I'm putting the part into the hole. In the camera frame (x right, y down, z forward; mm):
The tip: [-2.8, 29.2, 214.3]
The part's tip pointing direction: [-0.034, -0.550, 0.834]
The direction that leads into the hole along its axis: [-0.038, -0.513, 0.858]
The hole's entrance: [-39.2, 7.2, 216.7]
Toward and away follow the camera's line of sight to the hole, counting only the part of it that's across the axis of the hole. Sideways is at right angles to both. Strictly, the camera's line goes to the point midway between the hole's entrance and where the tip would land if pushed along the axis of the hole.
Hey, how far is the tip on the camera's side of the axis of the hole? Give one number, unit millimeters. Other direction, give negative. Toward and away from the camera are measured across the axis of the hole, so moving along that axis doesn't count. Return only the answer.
-13.5
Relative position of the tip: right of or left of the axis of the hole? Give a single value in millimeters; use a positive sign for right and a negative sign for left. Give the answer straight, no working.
37.7
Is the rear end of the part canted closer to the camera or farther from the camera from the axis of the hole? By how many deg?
Farther, 3°
